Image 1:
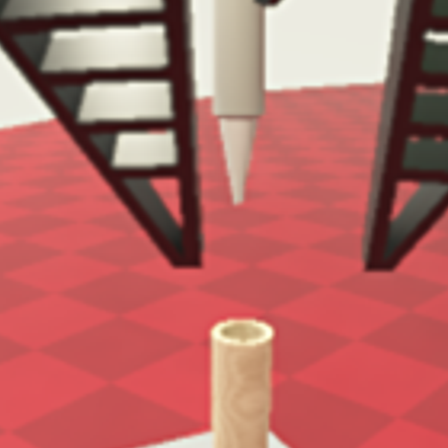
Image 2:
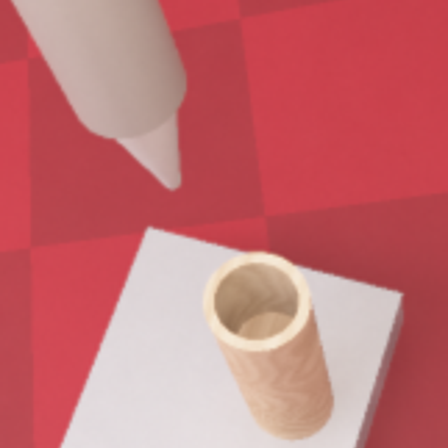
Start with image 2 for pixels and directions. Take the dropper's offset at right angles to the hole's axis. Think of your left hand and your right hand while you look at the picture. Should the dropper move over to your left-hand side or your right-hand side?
It should move over to the right-hand side.

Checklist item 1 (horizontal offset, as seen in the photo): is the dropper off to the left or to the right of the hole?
Left

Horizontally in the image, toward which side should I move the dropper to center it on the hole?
The right.

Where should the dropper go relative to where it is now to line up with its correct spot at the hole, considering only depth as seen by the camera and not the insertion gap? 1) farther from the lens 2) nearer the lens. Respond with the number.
2
